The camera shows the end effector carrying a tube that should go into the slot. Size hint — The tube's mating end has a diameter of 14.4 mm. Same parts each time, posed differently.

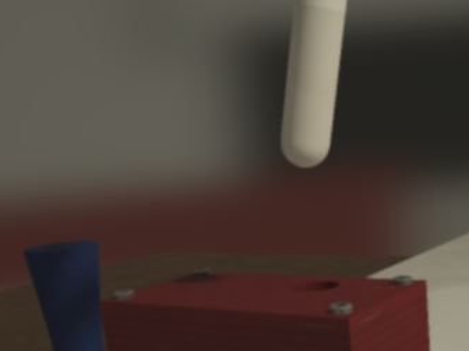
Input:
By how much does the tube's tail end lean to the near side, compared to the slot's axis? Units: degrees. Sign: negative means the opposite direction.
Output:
3
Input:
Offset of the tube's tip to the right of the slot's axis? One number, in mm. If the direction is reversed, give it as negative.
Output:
0
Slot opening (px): (314, 286)
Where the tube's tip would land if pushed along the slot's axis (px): (313, 287)
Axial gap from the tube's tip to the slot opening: 37 mm

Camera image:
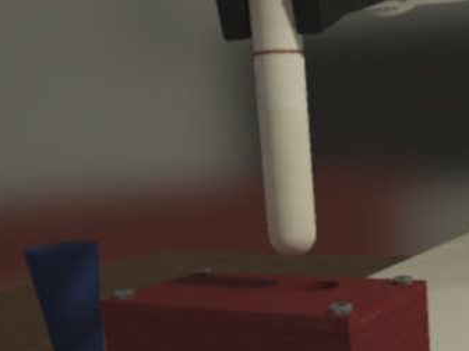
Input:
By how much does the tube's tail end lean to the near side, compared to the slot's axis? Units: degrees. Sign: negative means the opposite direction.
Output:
0
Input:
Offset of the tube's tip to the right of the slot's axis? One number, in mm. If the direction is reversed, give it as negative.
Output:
-6
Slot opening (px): (314, 286)
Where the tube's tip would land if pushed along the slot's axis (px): (296, 286)
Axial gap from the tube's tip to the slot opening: 10 mm

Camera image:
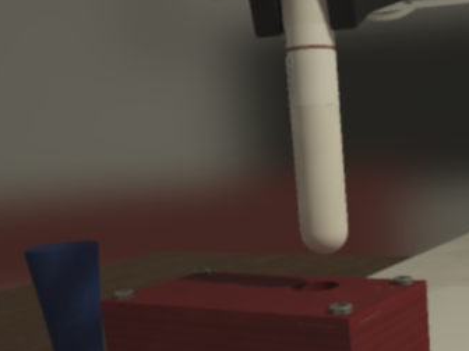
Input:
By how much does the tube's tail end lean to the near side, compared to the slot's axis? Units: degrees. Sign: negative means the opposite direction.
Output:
-2
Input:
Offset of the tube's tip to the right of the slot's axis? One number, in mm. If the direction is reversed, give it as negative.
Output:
4
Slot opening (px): (314, 286)
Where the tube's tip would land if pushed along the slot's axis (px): (328, 285)
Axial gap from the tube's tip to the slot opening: 10 mm
